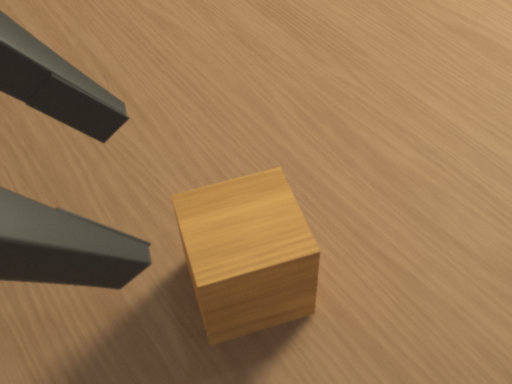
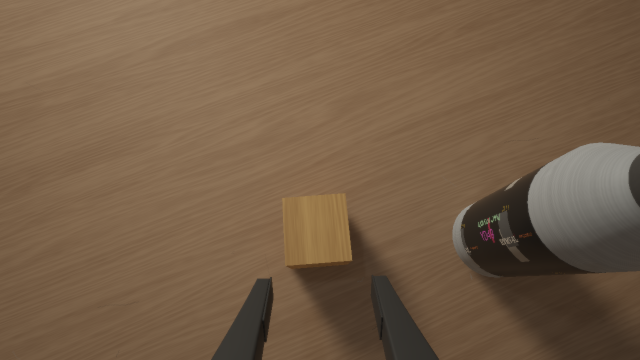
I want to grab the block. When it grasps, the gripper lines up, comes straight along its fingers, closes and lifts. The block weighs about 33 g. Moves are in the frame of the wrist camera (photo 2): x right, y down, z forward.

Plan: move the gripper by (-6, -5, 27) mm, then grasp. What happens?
The fingers miss it, and close on air.

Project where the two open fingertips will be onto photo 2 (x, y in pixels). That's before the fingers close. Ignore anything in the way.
(268, 261) and (352, 259)

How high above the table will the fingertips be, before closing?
44 mm

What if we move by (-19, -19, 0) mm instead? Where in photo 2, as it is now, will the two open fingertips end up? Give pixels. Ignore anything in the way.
(230, 245) and (328, 243)

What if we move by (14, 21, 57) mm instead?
(307, 292) and (379, 291)

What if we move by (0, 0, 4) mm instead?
(273, 284) and (369, 282)

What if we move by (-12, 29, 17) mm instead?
(254, 335) and (343, 332)

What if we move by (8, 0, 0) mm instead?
(290, 287) and (389, 285)

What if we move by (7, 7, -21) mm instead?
(282, 320) and (395, 318)

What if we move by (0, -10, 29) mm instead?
(279, 251) and (363, 250)
